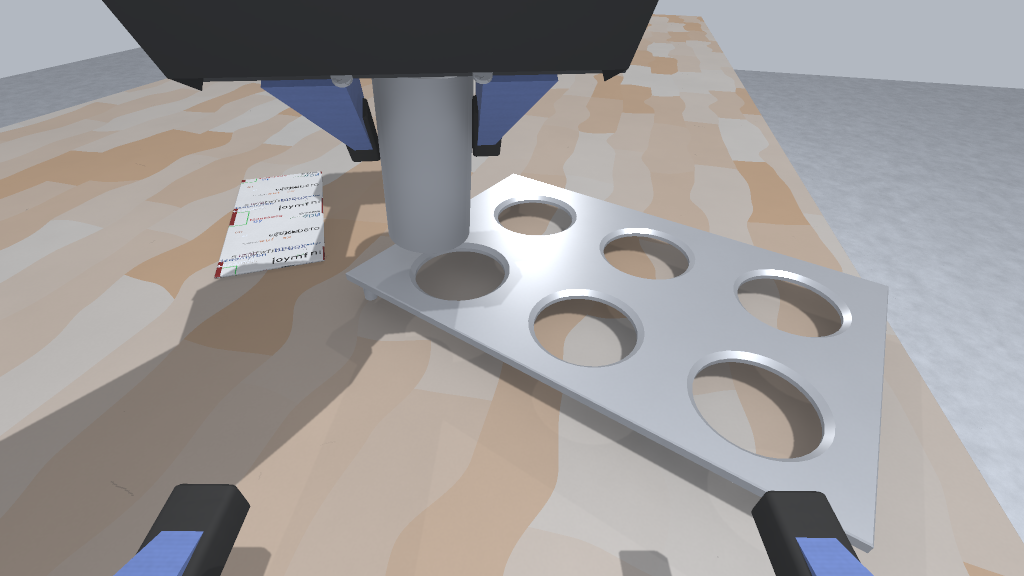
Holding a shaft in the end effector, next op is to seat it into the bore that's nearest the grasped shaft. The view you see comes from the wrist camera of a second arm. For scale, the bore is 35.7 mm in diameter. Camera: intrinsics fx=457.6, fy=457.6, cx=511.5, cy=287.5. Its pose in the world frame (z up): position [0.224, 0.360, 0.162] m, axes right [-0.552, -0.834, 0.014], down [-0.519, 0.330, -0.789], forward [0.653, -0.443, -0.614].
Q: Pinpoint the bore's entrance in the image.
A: (460, 269)
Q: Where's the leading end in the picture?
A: (429, 229)
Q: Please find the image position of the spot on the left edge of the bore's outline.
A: (414, 272)
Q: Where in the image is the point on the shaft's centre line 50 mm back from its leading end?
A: (424, 102)
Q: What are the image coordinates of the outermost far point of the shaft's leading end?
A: (428, 208)
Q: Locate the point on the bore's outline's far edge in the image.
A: (457, 245)
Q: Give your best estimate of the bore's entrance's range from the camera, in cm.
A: 18.3 cm
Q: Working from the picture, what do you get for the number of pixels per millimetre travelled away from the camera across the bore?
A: 1.5
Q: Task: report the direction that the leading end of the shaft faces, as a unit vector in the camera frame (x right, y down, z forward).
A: [-0.08, 0.76, 0.65]
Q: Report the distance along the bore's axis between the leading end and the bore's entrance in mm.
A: 12 mm
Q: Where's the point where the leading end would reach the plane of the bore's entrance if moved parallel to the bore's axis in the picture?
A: (432, 253)
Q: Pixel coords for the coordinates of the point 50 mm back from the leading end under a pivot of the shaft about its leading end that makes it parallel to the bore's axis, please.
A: (415, 99)
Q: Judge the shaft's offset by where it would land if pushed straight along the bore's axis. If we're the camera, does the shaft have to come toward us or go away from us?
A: toward us
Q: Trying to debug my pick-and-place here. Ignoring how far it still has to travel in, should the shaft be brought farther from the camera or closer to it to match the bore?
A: Closer
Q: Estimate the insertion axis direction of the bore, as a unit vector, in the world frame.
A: [0.00, 0.00, -1.00]
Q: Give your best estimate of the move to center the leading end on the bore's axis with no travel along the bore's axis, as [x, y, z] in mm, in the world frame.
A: [-15.9, -4.5, 0.0]
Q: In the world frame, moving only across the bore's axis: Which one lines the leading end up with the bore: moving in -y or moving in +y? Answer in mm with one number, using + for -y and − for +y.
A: 5
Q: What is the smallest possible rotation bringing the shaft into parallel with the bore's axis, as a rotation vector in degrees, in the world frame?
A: [-2, 4, 0]
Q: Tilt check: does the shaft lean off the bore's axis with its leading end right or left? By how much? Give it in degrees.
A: left, 3°
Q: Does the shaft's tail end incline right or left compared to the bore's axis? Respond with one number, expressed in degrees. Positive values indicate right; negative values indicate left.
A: 3
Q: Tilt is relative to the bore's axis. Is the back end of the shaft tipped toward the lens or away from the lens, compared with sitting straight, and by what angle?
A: Toward the lens, 3°
